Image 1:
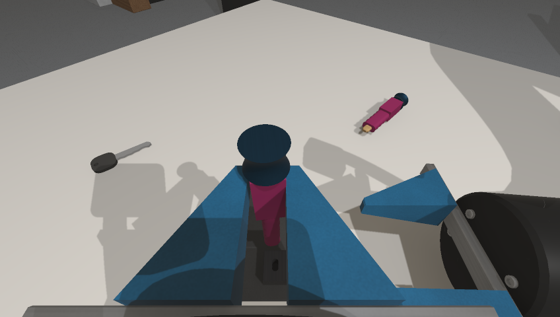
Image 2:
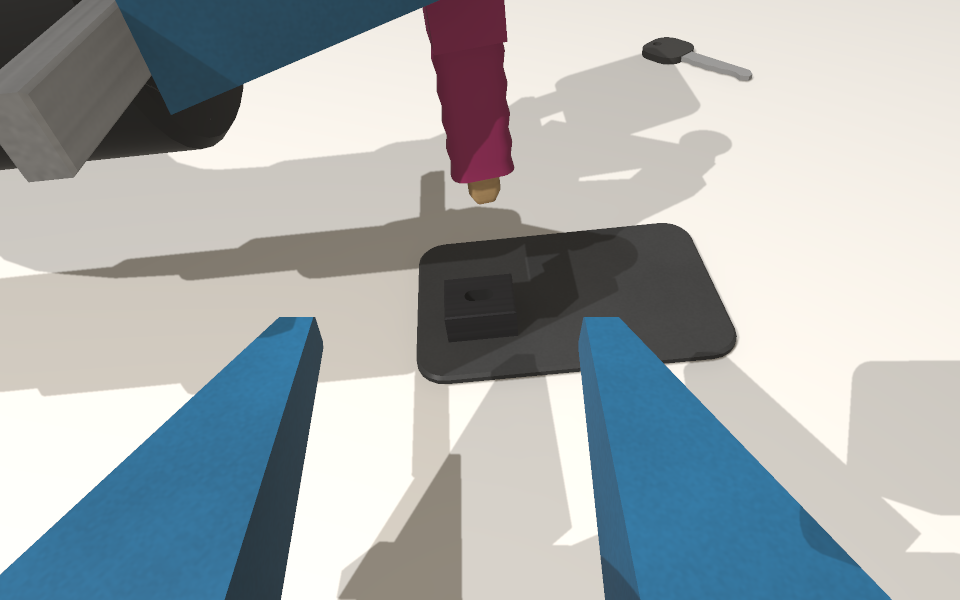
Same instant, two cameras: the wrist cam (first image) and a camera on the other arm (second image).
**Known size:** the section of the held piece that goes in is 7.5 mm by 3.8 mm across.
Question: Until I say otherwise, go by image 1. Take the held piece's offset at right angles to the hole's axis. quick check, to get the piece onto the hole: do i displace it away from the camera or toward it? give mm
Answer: toward the camera, 4.4 mm

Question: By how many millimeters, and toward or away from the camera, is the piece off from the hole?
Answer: 4.4 mm away from the camera.

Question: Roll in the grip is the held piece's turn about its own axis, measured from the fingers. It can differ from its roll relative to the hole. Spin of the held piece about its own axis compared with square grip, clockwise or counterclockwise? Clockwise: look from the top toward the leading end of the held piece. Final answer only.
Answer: counterclockwise

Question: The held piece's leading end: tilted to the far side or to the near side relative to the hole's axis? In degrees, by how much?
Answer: 1° to the far side

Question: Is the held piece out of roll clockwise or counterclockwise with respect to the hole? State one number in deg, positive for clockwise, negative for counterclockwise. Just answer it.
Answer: -8

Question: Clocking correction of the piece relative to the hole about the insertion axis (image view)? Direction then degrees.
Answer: CW 8 deg

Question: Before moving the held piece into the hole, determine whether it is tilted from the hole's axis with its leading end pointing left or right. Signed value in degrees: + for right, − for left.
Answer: 1

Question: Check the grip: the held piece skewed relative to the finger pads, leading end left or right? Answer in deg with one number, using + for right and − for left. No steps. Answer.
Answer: 0

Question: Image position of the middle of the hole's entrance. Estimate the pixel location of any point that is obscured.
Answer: x=275, y=264

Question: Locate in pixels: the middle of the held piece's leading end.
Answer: x=272, y=238

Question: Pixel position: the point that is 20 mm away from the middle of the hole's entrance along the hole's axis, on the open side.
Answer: x=274, y=252

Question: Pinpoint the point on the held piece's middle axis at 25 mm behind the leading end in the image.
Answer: x=270, y=218

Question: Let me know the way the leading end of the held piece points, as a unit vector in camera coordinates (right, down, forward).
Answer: [0.01, 0.65, 0.76]

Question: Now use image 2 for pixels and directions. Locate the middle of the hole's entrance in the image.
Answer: x=478, y=294

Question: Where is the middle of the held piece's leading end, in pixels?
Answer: x=486, y=200

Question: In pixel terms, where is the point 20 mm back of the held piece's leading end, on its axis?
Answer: x=476, y=122

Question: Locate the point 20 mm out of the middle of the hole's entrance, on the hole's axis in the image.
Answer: x=471, y=236

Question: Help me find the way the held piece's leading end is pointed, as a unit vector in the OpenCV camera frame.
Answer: [0.11, 0.71, 0.70]

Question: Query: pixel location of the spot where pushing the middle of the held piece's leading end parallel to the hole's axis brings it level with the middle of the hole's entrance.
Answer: x=494, y=289

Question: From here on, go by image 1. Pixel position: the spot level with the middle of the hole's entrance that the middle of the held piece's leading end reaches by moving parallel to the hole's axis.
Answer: x=273, y=258

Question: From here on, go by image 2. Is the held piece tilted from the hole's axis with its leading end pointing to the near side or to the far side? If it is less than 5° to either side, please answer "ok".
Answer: ok

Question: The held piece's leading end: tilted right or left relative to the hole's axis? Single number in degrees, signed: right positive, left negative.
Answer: 1

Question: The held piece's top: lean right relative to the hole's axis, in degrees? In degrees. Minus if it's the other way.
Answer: -1
